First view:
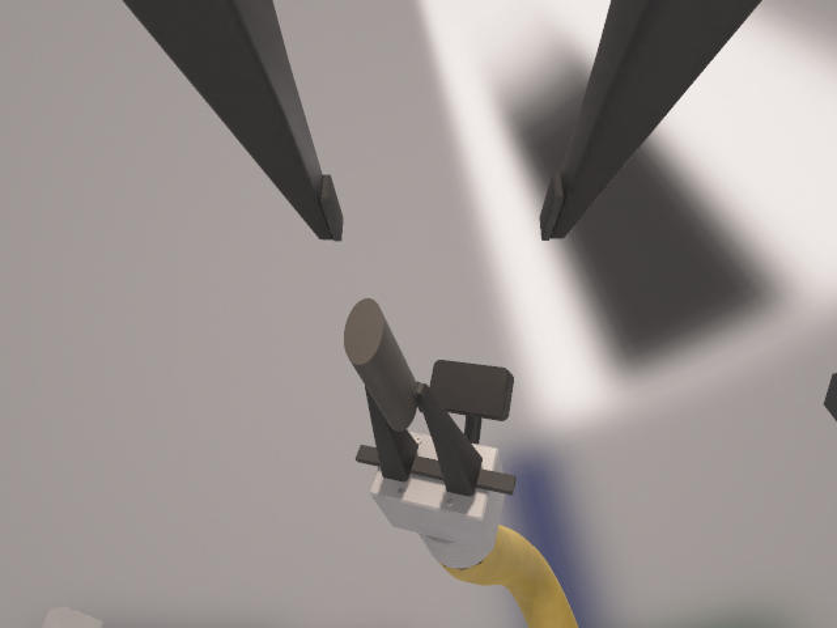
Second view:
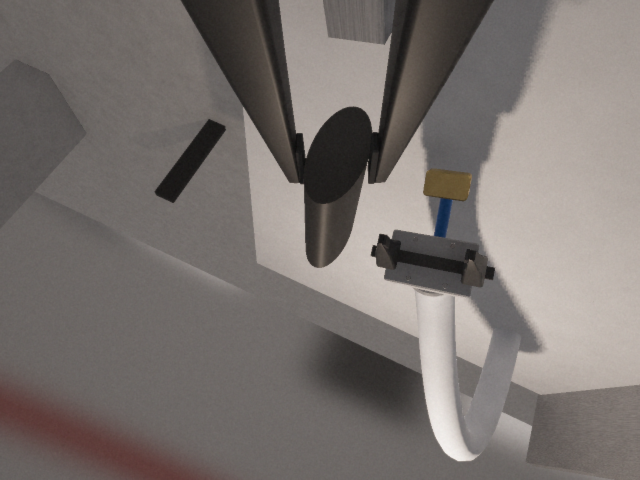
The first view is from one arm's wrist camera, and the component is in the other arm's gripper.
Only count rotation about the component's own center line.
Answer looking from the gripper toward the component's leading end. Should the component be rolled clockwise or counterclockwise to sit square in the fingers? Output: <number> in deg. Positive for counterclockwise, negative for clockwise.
19

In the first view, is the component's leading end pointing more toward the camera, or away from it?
toward
